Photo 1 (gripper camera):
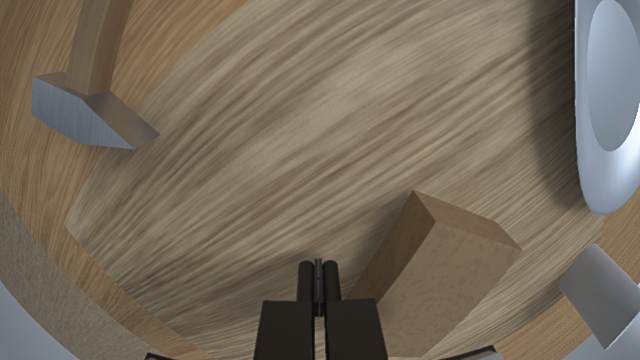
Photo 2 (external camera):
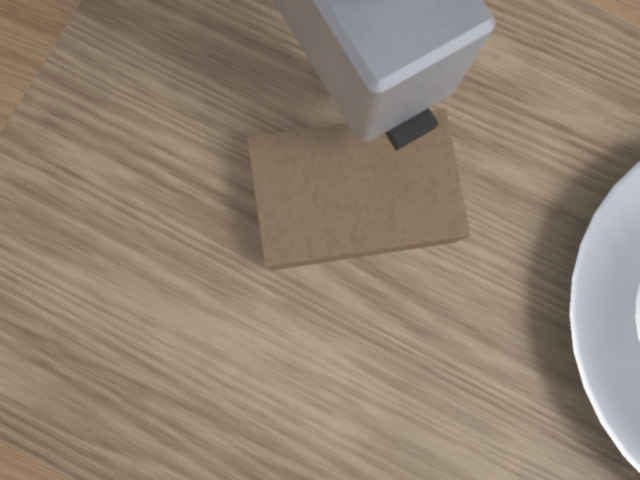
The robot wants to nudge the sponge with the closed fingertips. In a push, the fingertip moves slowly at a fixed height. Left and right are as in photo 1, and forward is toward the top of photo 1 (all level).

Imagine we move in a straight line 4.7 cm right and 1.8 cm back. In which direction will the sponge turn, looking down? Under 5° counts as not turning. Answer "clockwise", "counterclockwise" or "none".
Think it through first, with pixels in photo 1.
The push goes from (318, 265) to (407, 285).
In photo 1, it goes mostly right.
The center of mass is at (421, 292). Projected to the push's height, it's at (418, 287).
The push's line passes through the center of mass.
Pushing right, through the center of mass, slides it with almost no turn.
Answer: none
